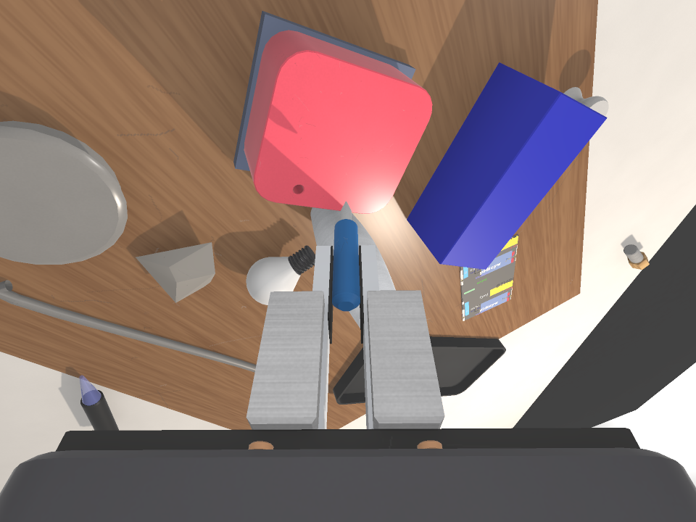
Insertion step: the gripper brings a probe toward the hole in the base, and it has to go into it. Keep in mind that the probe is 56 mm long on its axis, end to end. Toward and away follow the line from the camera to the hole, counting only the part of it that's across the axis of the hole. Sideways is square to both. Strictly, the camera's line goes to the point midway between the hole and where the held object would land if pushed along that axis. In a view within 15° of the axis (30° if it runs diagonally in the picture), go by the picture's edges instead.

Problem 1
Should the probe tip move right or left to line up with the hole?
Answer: left
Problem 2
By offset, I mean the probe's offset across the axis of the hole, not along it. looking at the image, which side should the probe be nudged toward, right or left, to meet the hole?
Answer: left
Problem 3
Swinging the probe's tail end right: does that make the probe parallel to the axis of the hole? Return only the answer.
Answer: yes
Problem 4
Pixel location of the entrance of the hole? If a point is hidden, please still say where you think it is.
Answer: (298, 189)
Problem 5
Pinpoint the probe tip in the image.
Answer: (346, 201)
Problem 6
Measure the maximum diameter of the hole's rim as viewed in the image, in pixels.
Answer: 11 px
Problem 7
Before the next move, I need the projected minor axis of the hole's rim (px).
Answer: 9 px
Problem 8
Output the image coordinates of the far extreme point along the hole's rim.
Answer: (300, 193)
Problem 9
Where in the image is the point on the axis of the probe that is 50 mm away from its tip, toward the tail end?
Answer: (346, 292)
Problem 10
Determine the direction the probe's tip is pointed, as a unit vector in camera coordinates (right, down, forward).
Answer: [0.00, -0.70, 0.72]
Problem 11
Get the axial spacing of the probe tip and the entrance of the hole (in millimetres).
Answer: 21.5 mm
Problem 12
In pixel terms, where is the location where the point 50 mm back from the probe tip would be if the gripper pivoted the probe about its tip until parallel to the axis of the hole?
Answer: (395, 285)
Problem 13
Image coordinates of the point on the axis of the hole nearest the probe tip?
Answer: (310, 217)
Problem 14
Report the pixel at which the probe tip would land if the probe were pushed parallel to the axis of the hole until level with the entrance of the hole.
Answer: (331, 176)
